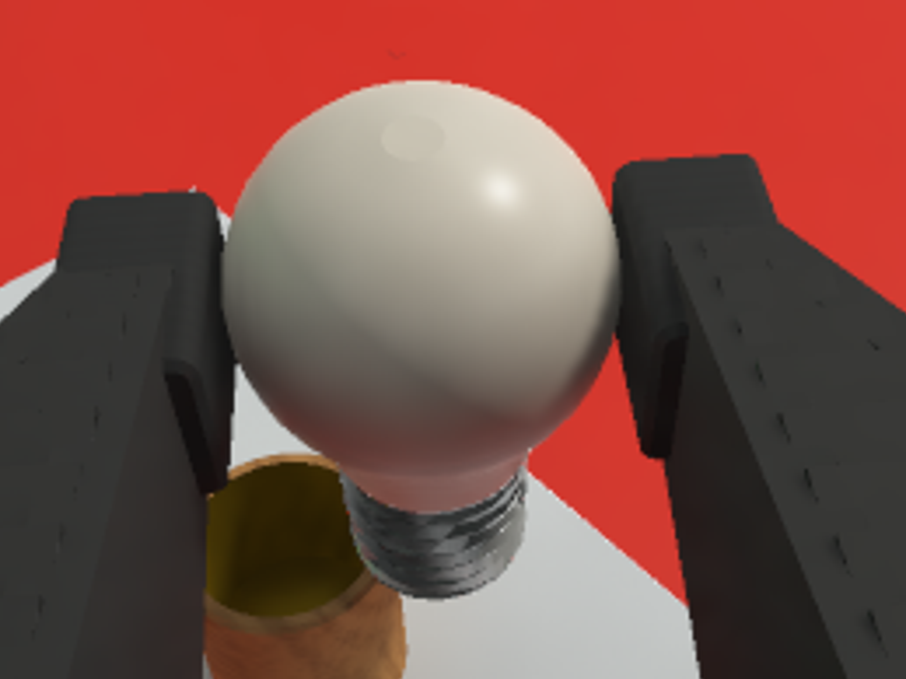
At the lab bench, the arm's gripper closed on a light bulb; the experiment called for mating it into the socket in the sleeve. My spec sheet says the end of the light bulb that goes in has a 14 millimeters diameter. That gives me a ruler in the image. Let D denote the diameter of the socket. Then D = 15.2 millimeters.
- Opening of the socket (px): (282, 535)
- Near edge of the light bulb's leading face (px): (453, 600)
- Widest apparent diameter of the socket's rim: 191 px
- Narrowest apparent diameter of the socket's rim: 152 px
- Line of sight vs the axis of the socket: 36.3°
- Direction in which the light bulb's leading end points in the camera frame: [0.01, 0.59, 0.81]
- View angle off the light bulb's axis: 29.5°
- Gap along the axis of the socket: 2 mm
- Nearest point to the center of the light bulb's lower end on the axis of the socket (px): (279, 523)
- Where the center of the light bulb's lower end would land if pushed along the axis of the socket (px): (438, 537)
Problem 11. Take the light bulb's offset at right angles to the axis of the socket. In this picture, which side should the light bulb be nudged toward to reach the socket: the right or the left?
It should be nudged toward the left.
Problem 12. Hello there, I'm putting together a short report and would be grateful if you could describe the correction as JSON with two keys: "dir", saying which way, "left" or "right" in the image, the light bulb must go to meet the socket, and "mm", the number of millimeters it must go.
{"dir": "left", "mm": 12}
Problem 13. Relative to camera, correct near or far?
Far
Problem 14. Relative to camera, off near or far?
Near
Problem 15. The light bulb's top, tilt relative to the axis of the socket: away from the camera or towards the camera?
Towards
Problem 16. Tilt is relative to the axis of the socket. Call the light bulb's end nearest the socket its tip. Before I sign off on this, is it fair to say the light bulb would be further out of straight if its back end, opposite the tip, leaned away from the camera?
No
